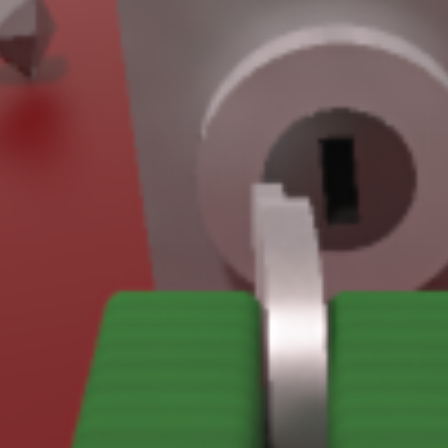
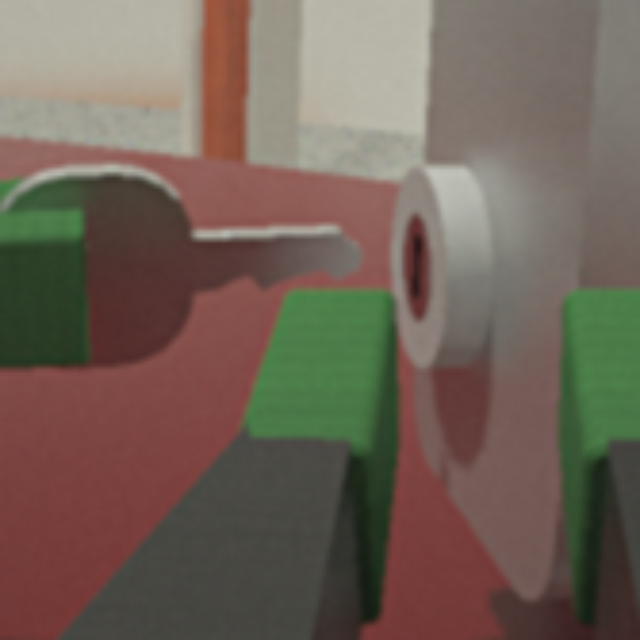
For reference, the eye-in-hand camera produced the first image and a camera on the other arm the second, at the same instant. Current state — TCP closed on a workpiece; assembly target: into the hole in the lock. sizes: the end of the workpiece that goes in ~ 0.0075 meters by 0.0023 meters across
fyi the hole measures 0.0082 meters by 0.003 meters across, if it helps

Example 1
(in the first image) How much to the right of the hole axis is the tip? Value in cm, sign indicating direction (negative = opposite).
-0.63
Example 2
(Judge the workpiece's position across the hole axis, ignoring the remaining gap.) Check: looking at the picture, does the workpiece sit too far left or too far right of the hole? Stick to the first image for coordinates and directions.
Too far left
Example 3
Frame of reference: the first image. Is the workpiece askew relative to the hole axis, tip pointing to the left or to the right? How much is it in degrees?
3° left
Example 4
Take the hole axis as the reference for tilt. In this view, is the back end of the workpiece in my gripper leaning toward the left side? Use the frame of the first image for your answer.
No
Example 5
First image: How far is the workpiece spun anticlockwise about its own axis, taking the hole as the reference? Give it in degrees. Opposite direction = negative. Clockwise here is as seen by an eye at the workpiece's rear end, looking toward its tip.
-5
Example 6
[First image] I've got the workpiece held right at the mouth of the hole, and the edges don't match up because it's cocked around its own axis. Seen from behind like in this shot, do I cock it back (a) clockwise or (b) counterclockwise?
b
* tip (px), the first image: (266,212)
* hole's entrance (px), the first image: (339,180)
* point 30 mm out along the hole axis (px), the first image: (349,333)
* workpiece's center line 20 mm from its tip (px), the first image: (277,313)
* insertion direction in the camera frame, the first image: [0.01, -0.47, 0.88]
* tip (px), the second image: (358,256)
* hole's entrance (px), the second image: (417,267)
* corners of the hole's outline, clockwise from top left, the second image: (415,232), (421,238), (418,302), (412,295)
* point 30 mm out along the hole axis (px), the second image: (175,276)
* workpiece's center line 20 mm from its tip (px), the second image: (204,263)
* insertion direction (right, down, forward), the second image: [0.95, -0.05, 0.31]
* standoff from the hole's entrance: 0.60 cm
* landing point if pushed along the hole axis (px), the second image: (403,254)
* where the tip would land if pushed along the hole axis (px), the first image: (267,187)
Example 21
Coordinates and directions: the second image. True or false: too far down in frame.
False
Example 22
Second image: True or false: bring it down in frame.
True
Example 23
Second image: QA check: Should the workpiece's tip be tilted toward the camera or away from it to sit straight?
The tip should be tilted 3° toward the camera.
